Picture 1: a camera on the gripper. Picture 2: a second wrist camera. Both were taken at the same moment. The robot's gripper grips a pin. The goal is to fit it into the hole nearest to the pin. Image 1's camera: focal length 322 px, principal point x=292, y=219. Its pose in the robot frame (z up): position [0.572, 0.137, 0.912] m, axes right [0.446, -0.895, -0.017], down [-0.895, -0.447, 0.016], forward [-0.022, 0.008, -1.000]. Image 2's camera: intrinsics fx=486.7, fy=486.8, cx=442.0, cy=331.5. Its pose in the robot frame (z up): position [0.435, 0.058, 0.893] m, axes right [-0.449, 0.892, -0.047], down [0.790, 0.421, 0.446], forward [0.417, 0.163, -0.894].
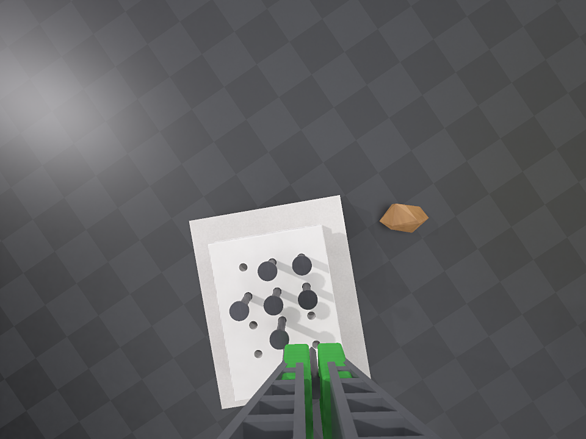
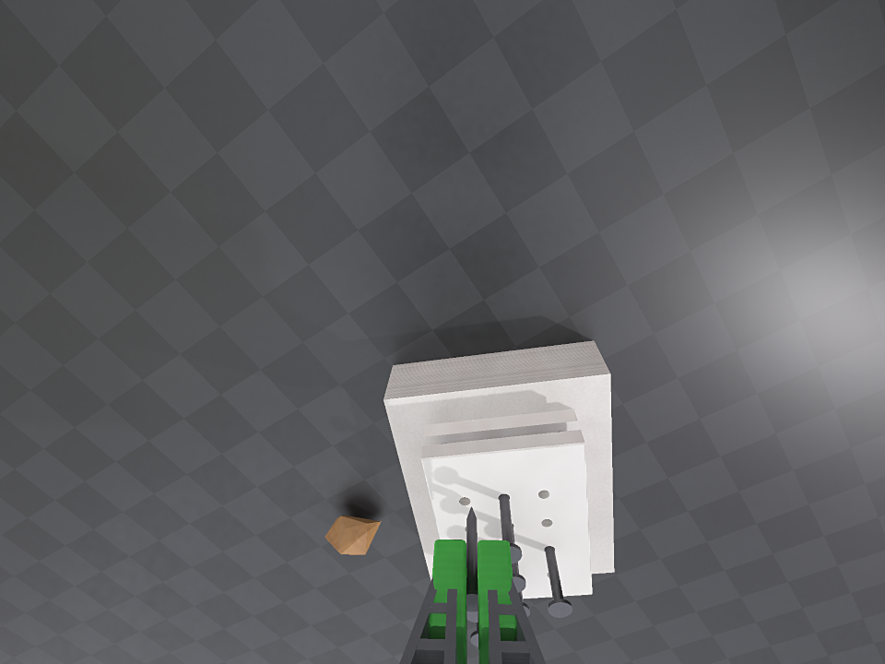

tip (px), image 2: x=471, y=507
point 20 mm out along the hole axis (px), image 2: x=464, y=561
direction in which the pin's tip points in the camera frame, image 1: [0.02, -0.02, 1.00]
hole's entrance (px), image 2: x=464, y=501
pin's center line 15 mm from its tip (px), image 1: x=313, y=365
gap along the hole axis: 2 mm
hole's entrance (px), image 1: x=316, y=344
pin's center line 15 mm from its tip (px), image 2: x=472, y=551
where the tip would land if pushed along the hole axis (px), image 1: x=311, y=344
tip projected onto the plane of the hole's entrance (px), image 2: x=471, y=501
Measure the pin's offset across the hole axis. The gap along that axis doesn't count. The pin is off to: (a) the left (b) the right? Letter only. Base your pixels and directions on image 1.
a
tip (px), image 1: x=311, y=347
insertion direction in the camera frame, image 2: [0.05, -0.45, 0.89]
